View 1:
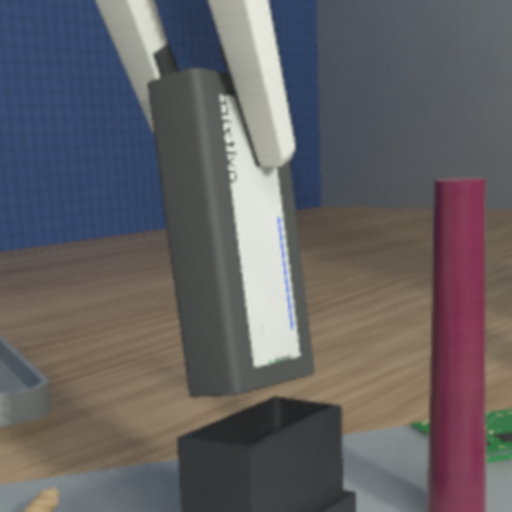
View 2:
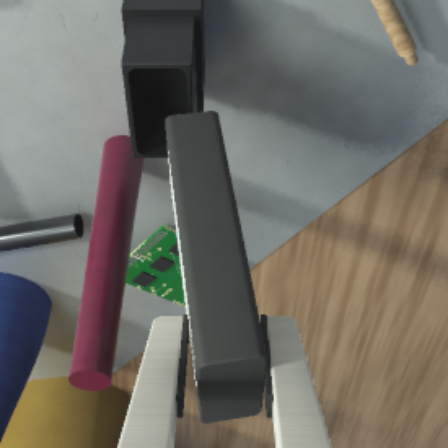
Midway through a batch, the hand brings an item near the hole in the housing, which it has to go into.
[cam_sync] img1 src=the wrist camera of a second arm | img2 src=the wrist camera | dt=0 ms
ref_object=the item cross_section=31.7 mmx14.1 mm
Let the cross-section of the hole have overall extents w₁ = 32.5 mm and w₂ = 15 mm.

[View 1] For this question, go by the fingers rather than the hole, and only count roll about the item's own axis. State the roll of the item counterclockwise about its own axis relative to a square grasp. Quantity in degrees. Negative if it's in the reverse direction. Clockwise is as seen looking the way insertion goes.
0

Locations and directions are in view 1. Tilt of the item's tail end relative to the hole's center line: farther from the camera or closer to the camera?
Farther

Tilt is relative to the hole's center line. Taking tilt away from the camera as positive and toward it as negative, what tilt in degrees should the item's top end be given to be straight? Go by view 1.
-9°

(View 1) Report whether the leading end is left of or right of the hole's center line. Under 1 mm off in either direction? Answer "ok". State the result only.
Left

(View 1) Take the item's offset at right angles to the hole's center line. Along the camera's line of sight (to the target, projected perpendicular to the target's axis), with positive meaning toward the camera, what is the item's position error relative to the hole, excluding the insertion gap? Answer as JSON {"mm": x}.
{"mm": -13}

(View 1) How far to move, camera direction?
13 mm toward the camera.

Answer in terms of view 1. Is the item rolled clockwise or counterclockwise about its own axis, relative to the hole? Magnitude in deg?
0°
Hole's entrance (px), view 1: (262, 419)
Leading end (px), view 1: (254, 385)
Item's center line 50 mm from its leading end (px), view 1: (225, 158)
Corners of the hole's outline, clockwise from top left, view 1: (186, 435), (276, 397), (332, 405), (247, 446)
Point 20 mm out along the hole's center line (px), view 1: (259, 326)
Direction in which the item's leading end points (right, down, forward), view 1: [0.12, 0.99, 0.10]
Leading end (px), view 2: (193, 150)
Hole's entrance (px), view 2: (160, 114)
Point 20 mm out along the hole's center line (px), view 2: (154, 169)
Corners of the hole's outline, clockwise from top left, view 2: (127, 68), (185, 68), (189, 155), (137, 155)
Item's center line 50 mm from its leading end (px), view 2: (220, 320)
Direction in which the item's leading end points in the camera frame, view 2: [-0.15, -0.70, 0.69]
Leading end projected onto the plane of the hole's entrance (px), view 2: (193, 139)
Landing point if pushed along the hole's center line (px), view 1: (255, 403)
